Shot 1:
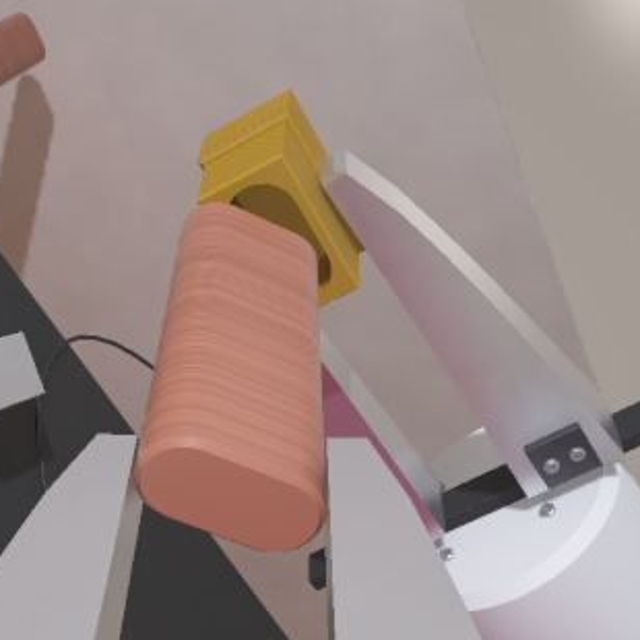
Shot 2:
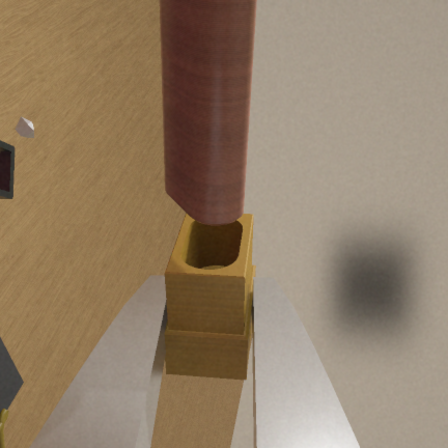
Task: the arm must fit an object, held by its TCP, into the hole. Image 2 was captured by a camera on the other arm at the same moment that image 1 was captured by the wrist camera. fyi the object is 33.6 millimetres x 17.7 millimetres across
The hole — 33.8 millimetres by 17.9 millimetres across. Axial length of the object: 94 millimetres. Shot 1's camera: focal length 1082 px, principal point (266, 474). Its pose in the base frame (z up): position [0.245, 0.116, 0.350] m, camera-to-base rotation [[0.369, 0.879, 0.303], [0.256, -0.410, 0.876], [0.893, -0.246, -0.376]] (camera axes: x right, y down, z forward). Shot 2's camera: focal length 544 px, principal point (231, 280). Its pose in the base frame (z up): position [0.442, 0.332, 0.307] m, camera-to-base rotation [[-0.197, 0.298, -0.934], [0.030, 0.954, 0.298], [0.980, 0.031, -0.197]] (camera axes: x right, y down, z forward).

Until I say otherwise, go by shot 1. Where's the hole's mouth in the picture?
(279, 245)

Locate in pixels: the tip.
(249, 249)

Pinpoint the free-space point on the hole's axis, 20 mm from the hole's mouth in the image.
(276, 285)

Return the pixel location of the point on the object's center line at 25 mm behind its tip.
(245, 300)

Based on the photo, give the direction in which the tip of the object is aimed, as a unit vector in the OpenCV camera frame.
[0.02, -0.61, 0.79]

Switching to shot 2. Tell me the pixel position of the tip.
(203, 202)

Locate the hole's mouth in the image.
(212, 240)

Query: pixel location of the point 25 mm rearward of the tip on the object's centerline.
(204, 125)

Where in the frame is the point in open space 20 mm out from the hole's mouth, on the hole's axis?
(212, 182)

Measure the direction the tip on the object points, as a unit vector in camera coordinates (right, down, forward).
[-0.04, 0.82, 0.57]

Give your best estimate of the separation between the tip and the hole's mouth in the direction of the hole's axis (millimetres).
10

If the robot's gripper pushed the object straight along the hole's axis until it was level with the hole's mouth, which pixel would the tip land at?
(203, 229)

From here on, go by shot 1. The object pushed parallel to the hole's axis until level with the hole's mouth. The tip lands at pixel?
(252, 231)

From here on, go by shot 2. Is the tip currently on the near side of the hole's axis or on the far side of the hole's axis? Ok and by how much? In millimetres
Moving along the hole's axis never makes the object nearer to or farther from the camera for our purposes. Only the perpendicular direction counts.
7 mm to the far side

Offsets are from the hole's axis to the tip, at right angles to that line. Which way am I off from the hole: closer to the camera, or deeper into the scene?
Deeper into the scene.

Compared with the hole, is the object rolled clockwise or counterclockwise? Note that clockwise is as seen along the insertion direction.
Counterclockwise

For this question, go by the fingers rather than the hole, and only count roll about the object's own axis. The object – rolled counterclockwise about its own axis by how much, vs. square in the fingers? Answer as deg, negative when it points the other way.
-25

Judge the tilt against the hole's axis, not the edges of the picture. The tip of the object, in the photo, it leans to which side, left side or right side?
left

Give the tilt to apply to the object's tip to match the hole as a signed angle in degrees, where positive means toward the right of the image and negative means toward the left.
+2°
